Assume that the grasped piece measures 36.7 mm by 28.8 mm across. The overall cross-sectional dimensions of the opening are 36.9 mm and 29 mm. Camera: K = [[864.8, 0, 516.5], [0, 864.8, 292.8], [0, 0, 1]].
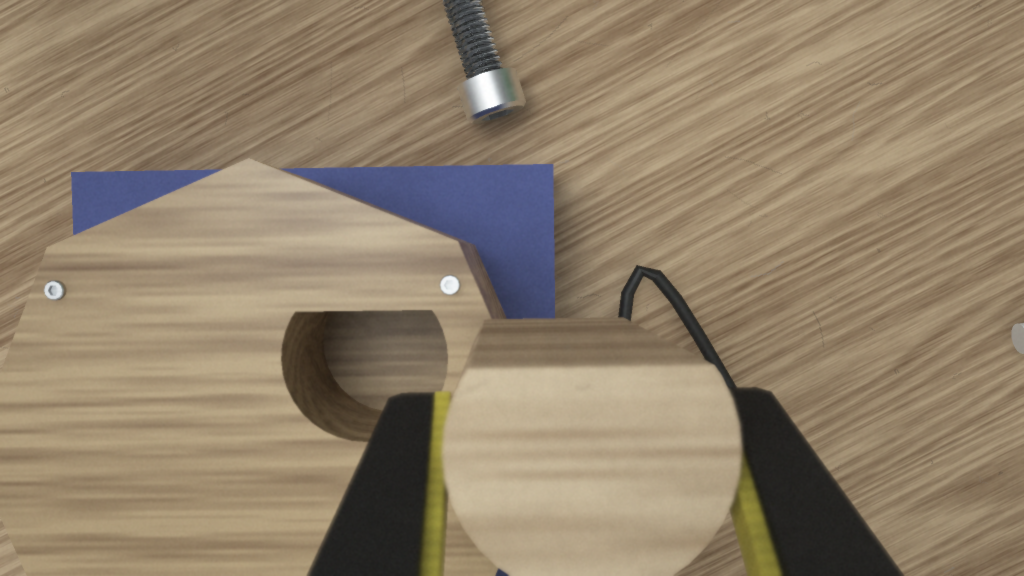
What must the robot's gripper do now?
Move the grasped piece 41.8 mm left and 1.4 mm up in the image. Then guide it straight in.
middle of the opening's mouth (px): (364, 358)
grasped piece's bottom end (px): (554, 366)
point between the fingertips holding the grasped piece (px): (578, 401)
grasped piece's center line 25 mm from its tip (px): (562, 383)
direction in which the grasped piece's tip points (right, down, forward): [-0.01, -0.04, 1.00]
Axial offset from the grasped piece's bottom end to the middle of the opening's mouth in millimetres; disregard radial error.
Hard to tell from nearly end-on: probably 0 to 17 mm. A side view would settle it.
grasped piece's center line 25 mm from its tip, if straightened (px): (557, 382)
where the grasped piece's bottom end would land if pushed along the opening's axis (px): (554, 365)
